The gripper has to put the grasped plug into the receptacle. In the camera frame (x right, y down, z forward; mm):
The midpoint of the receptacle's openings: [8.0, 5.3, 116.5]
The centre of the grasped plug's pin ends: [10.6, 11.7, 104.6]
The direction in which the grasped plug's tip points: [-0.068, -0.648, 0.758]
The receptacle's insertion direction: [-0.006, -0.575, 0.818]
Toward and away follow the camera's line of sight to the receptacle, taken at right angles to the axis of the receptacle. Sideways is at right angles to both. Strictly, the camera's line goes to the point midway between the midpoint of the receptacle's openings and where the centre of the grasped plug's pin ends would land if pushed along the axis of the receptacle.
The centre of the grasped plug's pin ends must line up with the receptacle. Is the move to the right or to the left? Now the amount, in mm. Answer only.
2.7 mm left

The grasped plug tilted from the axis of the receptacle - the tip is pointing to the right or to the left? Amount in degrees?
3° left

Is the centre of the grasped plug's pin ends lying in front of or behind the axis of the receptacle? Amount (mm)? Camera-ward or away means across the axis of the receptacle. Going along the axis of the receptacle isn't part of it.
1.2 mm in front

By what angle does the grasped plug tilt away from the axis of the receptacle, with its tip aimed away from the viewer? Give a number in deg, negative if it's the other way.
-6
